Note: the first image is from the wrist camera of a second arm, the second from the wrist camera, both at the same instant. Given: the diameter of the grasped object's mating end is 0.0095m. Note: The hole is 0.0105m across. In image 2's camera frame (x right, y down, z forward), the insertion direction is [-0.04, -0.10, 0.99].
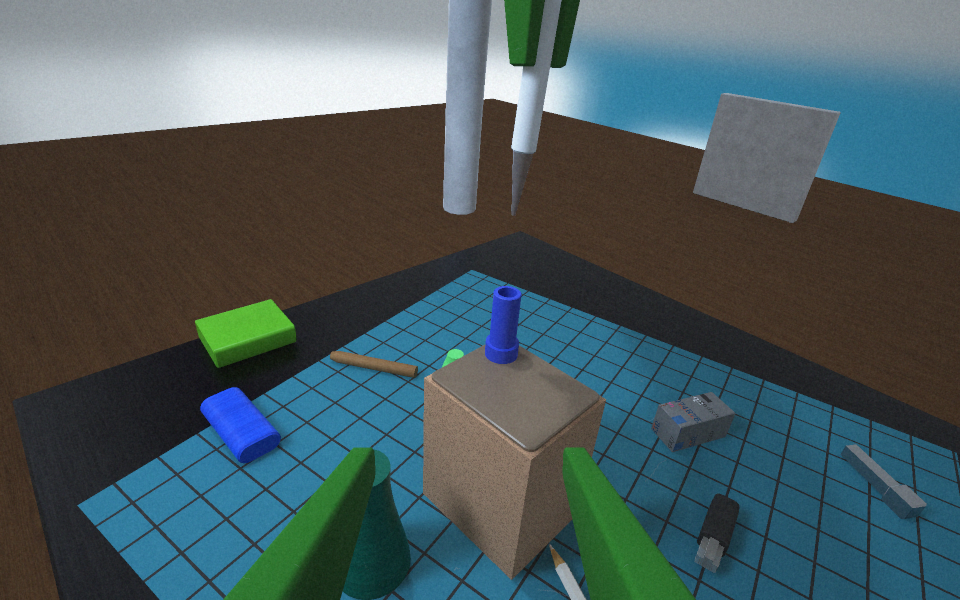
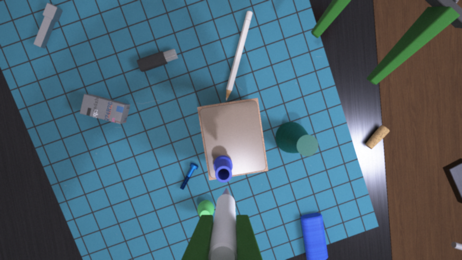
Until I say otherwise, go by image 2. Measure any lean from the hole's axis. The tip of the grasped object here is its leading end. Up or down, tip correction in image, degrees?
Up 2°

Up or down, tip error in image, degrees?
Down 2°

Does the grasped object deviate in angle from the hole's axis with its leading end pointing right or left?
Right

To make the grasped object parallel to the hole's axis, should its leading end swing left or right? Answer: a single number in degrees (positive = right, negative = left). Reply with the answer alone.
-2

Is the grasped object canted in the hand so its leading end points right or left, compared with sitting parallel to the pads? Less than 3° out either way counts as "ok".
ok
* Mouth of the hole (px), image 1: [507, 292]
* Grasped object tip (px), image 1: [513, 214]
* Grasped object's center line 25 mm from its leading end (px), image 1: [521, 164]
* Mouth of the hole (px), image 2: [223, 174]
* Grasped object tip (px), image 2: [226, 189]
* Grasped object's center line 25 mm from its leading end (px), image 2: [226, 199]
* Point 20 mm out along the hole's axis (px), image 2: [224, 180]
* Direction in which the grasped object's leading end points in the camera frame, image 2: [0.00, -0.06, 1.00]
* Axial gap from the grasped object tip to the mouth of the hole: 44 mm
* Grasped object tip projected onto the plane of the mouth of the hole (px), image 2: [225, 174]
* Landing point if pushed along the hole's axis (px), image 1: [505, 293]
